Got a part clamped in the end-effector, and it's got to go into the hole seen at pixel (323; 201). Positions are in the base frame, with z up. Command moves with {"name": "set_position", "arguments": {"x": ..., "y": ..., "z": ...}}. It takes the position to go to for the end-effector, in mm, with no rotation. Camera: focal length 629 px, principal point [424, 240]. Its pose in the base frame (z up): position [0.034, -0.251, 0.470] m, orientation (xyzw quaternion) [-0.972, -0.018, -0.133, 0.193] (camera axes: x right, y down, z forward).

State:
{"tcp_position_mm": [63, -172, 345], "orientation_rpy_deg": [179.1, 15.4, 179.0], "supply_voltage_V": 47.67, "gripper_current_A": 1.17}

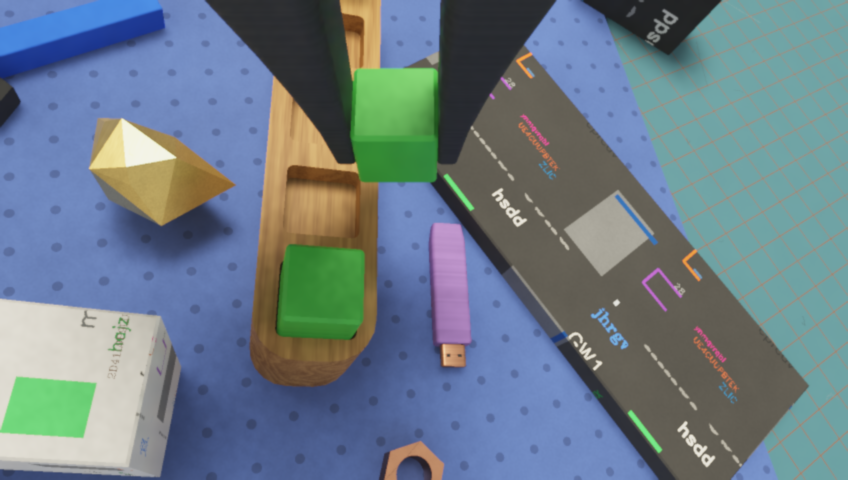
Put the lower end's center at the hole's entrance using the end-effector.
{"name": "set_position", "arguments": {"x": 47, "y": -178, "z": 324}}

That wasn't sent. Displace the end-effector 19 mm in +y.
{"name": "set_position", "arguments": {"x": 63, "y": -153, "z": 345}}
